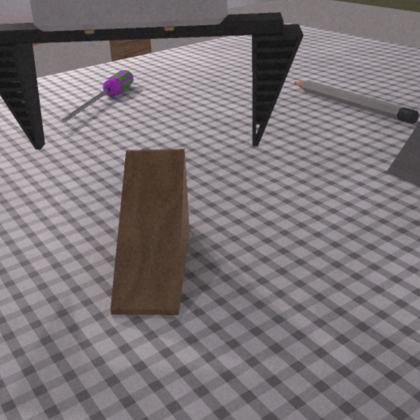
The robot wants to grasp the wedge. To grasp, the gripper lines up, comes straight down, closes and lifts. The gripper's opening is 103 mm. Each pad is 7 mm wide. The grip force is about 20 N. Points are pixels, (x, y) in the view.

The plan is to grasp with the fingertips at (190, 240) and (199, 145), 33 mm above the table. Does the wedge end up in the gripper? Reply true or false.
false
